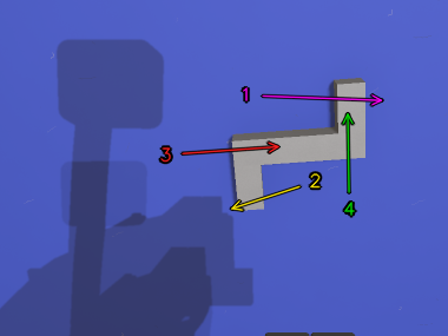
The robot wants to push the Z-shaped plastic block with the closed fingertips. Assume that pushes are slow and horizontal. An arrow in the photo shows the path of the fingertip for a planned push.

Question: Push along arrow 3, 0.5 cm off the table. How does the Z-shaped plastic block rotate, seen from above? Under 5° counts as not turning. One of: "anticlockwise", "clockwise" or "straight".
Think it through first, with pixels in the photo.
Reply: The push goes from (182, 153) to (278, 146).
In the photo, it goes mostly right.
The center of mass is at (298, 145).
The push's line passes through the center of mass.
Pushing right, through the center of mass, slides it with almost no turn.
Answer: straight
